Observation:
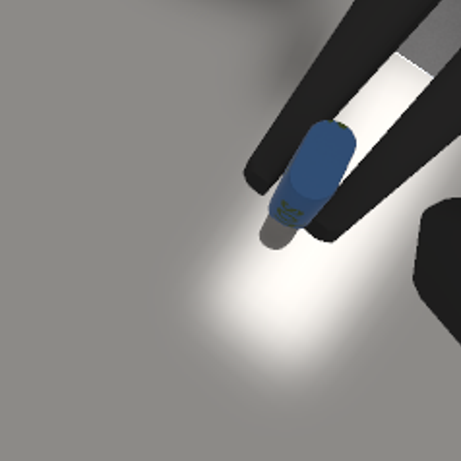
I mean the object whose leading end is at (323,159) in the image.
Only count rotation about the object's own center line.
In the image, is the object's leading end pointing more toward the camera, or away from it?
toward
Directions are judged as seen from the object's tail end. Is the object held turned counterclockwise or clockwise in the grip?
clockwise
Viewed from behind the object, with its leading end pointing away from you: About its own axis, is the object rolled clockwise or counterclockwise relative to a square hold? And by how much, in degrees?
clockwise, 14°
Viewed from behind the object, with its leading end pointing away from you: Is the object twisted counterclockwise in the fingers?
no
